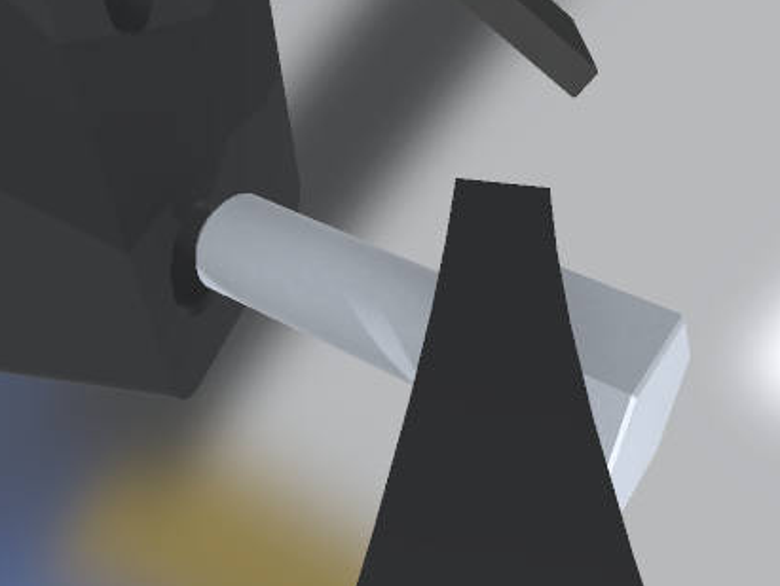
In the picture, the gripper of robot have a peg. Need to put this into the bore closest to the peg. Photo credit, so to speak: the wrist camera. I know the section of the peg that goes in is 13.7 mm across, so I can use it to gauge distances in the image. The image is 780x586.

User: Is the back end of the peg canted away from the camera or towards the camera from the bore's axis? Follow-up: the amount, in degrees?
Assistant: 14° towards
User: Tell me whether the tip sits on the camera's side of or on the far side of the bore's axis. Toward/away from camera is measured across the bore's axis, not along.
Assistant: Camera's side
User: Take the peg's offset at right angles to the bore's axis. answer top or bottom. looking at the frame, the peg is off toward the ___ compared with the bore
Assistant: top
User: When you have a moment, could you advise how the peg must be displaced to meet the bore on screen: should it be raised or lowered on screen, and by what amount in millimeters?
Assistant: Lowered, 3.2 mm
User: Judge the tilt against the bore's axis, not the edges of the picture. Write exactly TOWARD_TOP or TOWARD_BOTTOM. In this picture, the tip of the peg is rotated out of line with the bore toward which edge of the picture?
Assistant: TOWARD_TOP
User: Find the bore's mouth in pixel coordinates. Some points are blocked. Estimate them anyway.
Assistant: (200, 258)
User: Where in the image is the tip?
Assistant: (224, 237)
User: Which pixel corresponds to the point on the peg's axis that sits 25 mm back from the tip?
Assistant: (376, 305)
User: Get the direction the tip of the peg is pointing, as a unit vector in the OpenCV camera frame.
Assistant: [-0.86, -0.34, 0.37]
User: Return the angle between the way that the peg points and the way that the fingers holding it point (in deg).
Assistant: 61
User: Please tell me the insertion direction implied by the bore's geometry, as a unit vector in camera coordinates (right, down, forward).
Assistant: [-0.98, -0.11, 0.14]
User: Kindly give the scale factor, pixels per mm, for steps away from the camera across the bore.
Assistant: 3.1
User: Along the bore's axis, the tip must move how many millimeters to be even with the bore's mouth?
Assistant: 7.2 mm
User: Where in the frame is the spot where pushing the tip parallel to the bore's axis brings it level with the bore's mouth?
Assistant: (174, 231)
